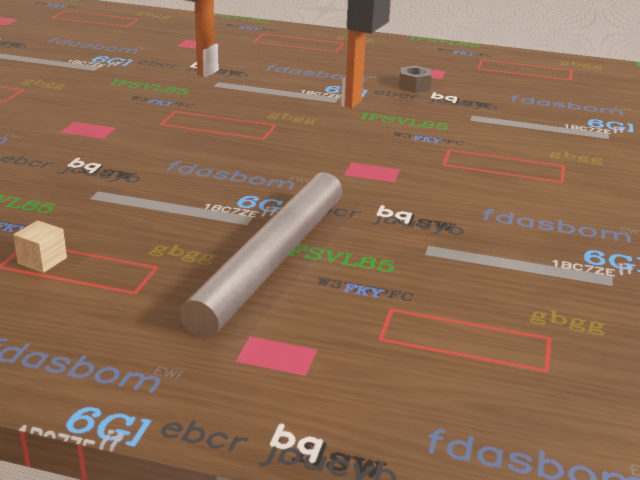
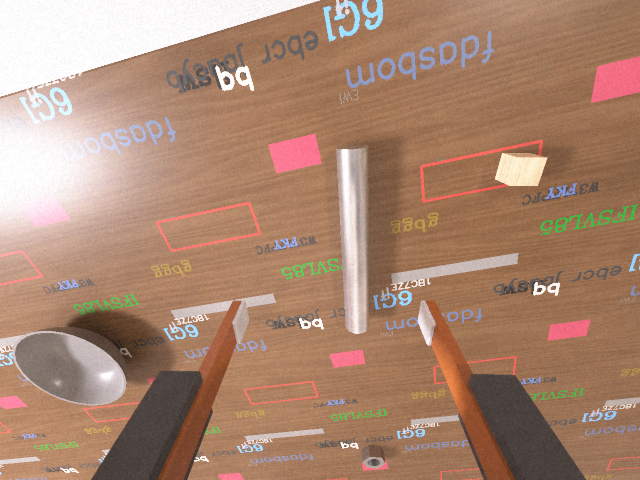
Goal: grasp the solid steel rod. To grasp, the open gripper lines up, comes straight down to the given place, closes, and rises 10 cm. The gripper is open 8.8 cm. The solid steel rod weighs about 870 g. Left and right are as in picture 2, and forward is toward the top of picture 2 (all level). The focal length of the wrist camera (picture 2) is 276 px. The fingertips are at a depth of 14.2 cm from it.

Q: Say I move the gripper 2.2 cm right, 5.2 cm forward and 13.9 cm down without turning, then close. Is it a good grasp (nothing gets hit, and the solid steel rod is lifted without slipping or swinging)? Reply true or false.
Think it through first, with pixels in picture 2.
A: Open fingertips: (307, 159) and (408, 156)
Their height above the table: 0.5 cm
Way in: clear.
The fingers overlap it by 2.2 cm from their tips.
Width at the pads: 2.6 cm
Once gripped, the pads press on it head-on.
Weight: about 870 g
Center of mass: (355, 250), 8.7 cm horizontally from the middle of where it's gripped
That's more twist than the pads can resist.
Answer: false
